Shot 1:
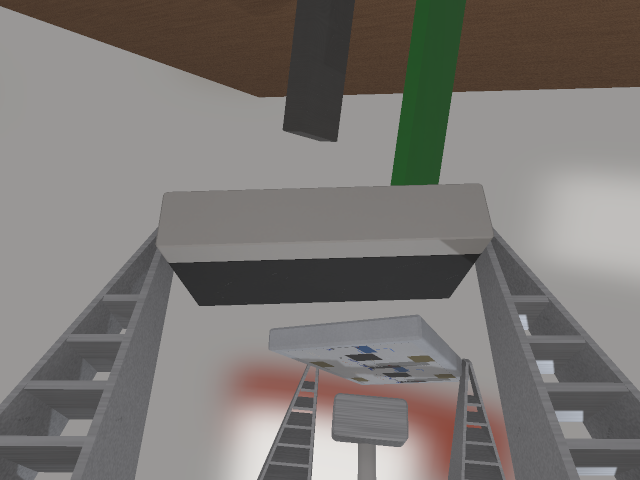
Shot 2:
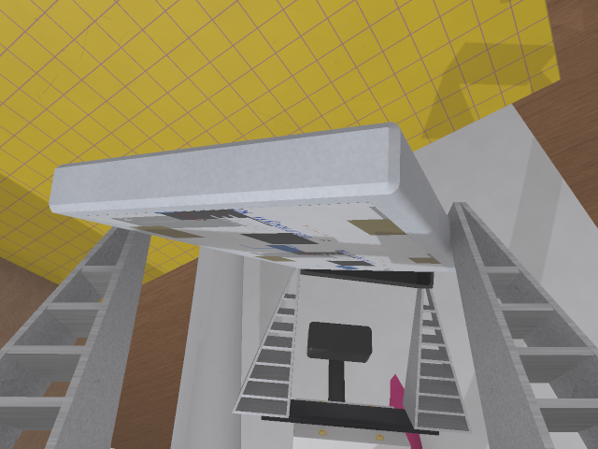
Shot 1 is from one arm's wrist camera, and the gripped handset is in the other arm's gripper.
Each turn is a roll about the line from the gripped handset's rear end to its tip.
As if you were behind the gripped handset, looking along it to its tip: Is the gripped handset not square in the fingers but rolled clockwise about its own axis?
yes
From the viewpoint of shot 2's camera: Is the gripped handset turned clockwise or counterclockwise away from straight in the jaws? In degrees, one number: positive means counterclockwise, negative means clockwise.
-4
